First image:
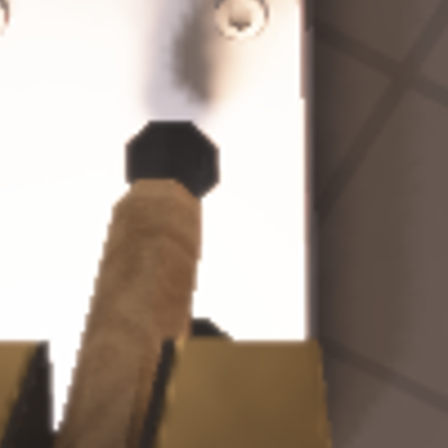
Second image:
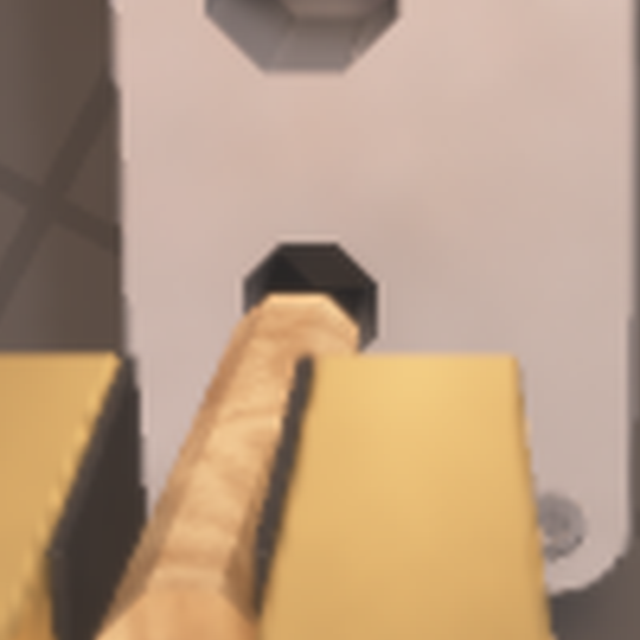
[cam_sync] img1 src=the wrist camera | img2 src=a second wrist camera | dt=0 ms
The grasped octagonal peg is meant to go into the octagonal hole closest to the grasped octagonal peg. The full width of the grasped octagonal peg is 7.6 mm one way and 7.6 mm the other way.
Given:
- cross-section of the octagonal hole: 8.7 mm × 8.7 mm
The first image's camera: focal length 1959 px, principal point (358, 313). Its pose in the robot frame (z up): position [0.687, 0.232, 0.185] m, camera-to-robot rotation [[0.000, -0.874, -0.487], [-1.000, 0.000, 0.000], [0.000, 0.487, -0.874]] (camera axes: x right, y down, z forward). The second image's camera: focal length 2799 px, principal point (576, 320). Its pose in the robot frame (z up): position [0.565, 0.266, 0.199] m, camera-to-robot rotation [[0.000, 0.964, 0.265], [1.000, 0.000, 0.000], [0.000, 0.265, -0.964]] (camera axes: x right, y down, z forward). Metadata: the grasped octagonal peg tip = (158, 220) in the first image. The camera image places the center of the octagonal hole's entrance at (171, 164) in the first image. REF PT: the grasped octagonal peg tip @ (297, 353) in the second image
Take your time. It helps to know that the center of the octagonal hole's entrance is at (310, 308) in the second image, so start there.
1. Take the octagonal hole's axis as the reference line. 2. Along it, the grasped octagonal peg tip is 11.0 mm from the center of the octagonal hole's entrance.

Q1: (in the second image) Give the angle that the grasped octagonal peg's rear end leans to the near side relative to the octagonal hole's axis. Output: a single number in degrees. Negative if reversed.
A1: 0.2
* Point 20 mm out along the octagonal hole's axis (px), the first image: (151, 268)
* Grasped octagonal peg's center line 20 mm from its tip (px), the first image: (135, 338)
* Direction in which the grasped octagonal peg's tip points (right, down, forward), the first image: [0.00, -0.49, 0.87]
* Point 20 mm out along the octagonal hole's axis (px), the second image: (279, 399)
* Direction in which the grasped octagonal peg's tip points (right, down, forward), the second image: [0.00, -0.26, 0.97]
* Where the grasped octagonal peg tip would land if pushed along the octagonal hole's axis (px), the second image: (313, 306)
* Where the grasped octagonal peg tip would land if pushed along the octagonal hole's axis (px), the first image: (169, 166)
